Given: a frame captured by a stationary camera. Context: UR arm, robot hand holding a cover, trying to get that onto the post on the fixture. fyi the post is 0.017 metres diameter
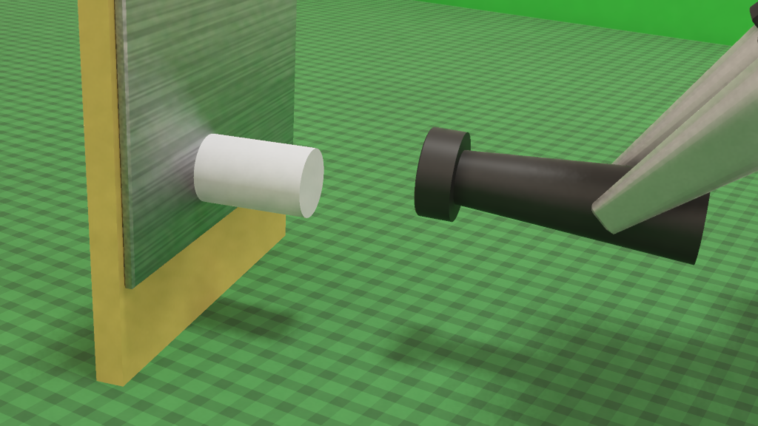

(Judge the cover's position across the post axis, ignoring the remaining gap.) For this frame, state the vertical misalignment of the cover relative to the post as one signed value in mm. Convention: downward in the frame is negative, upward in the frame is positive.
+6.8 mm
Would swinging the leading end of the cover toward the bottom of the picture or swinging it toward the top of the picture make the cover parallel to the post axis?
down
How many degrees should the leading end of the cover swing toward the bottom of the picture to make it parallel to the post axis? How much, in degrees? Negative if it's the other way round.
1.7
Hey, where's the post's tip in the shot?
(311,183)
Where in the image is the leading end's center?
(426,171)
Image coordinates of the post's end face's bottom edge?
(306,217)
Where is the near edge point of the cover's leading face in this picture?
(416,169)
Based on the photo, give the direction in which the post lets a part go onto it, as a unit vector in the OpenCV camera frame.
[-0.96, -0.15, 0.25]
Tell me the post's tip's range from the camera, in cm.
24.9 cm
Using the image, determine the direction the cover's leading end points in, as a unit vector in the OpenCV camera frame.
[-0.96, -0.18, 0.24]
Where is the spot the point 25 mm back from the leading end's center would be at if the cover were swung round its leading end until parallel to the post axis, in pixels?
(531,186)
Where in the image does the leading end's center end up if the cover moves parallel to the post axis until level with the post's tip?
(316,155)
